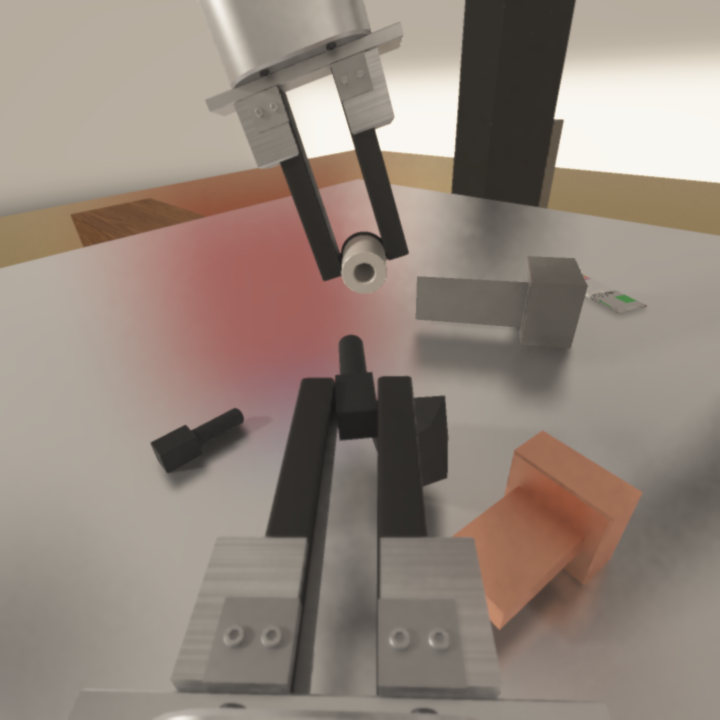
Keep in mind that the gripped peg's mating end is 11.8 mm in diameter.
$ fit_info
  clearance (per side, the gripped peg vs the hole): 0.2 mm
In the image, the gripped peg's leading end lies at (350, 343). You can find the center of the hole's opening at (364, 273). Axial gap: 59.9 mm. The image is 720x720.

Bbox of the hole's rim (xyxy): [353, 263, 374, 283]
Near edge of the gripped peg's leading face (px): (350, 335)
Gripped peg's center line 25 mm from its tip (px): (353, 375)
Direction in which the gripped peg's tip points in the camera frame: [-0.07, -0.59, 0.81]
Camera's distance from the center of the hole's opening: 25.3 cm
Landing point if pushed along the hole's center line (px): (352, 286)

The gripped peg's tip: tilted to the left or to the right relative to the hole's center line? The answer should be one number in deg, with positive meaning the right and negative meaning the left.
-3.9

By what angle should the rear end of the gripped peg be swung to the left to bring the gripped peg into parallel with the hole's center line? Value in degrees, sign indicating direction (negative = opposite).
3.9

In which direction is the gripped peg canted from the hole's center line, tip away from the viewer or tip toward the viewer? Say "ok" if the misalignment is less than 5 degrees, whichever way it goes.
ok

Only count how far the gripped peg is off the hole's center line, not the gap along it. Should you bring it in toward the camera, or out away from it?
In toward the camera

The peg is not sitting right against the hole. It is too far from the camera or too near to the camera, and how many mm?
Too far from the camera, by 8.1 mm.
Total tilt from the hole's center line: 3.9 degrees
